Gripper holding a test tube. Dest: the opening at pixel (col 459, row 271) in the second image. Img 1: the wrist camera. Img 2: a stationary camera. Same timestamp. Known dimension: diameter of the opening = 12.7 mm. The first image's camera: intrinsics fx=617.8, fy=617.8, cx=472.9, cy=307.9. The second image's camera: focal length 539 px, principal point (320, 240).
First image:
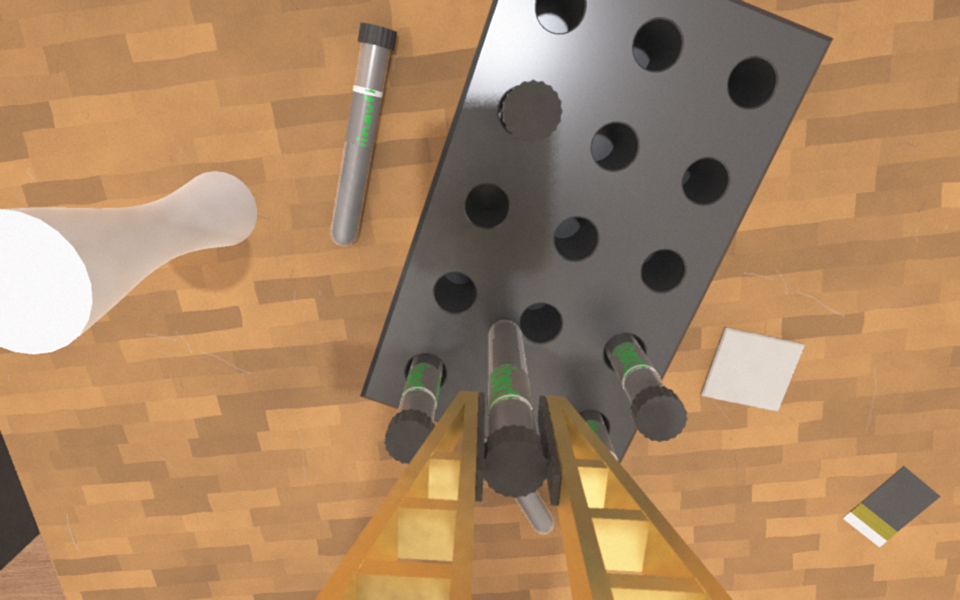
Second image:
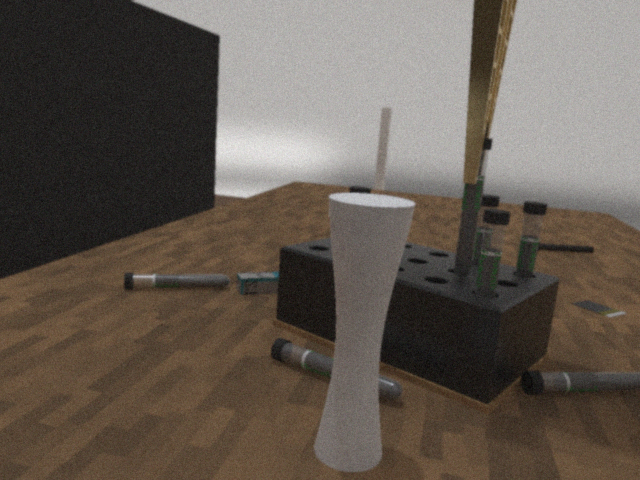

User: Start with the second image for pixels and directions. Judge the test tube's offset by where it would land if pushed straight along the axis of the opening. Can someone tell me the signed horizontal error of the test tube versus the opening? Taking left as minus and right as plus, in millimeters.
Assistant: +1.6 mm
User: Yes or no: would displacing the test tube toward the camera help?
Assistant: No
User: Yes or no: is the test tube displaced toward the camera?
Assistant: Yes
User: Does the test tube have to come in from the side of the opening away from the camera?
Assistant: No
